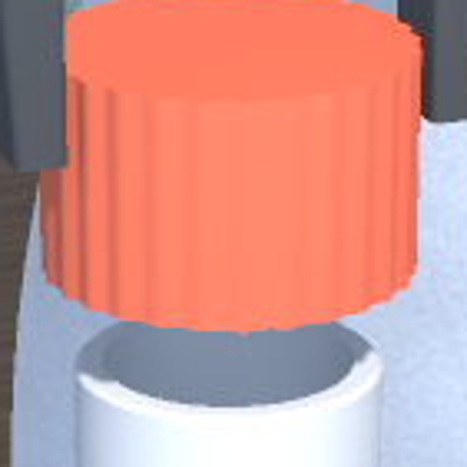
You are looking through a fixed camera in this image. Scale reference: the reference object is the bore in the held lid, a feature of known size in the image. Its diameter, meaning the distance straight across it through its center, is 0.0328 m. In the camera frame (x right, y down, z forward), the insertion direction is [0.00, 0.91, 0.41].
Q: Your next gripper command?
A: It's lined up and straight, so push it straight on.
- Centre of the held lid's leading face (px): (228, 263)
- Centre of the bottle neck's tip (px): (228, 358)
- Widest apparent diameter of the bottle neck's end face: 296 px
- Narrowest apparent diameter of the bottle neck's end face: 111 px
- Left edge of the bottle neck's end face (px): (80, 357)
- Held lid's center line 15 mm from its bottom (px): (229, 124)
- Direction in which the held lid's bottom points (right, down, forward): [0.00, 0.91, 0.41]
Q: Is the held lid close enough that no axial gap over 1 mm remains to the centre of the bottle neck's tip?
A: No
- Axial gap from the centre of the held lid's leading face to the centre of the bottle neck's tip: 11 mm
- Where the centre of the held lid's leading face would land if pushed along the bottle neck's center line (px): (228, 358)
